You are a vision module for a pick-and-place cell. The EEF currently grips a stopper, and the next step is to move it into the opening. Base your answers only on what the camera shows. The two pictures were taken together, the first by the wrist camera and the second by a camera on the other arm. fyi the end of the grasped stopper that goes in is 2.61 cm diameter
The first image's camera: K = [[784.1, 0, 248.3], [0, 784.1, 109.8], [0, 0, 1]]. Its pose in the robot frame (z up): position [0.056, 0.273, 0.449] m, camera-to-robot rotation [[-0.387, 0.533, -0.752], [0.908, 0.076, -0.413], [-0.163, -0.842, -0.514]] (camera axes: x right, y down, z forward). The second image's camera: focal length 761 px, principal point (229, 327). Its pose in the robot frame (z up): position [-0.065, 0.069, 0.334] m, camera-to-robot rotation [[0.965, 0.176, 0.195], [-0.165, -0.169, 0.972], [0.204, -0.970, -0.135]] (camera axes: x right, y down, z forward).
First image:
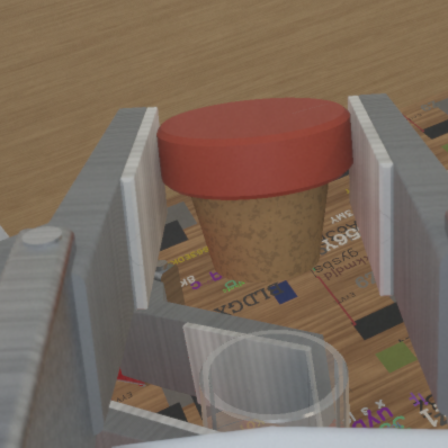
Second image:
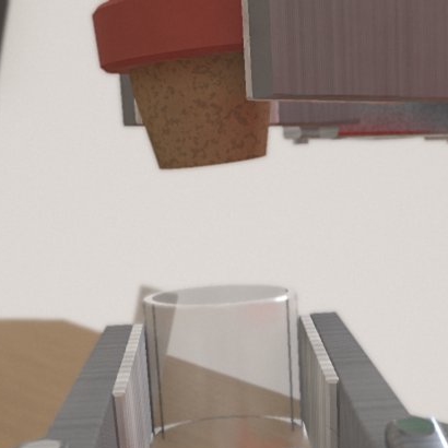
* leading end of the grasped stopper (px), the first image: (266, 260)
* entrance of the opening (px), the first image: (273, 370)
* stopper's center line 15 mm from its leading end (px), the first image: (259, 187)
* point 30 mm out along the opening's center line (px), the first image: (266, 238)
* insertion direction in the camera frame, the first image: [0.06, 0.95, 0.30]
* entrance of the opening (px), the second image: (219, 293)
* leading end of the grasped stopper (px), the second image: (212, 162)
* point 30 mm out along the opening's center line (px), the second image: (210, 136)
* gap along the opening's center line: 25 mm
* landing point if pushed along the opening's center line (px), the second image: (220, 293)
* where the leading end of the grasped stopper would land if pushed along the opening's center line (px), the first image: (272, 371)
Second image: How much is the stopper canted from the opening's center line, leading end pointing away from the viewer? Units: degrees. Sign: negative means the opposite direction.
5
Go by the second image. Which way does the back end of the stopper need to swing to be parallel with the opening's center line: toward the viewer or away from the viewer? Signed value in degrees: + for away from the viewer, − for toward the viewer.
5
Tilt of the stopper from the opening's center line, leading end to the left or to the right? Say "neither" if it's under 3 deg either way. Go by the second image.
right
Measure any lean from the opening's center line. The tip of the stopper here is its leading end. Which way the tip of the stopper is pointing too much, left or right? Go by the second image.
It points too much to the right.
